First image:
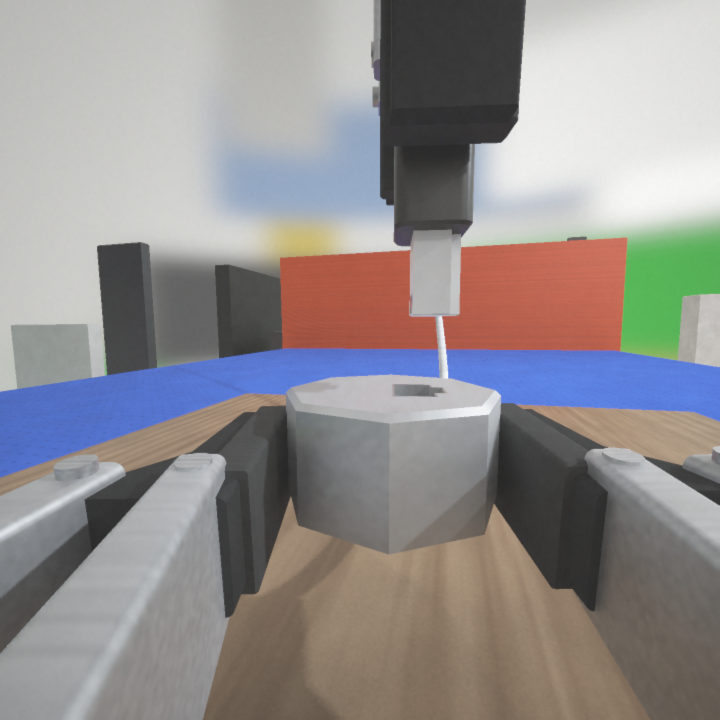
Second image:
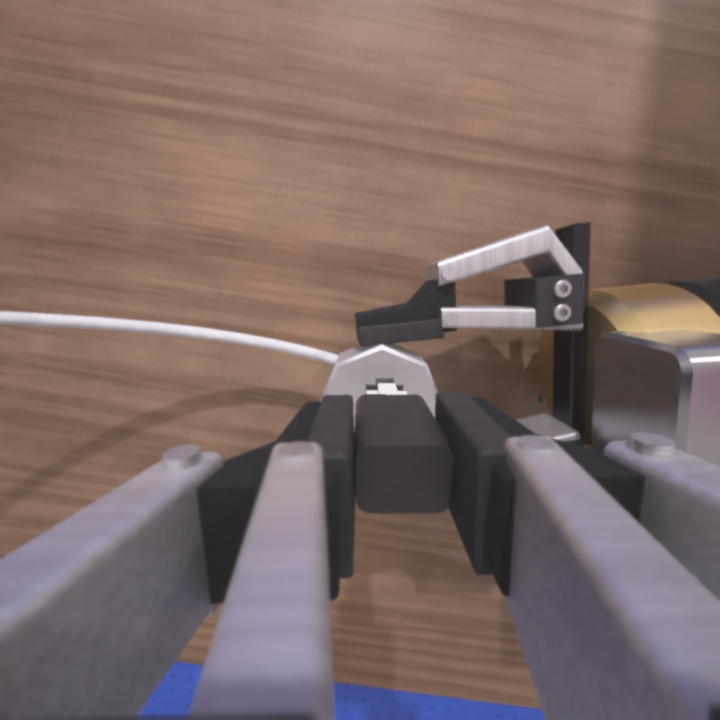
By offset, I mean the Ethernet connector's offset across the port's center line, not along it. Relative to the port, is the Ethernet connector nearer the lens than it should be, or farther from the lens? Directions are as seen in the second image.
Nearer
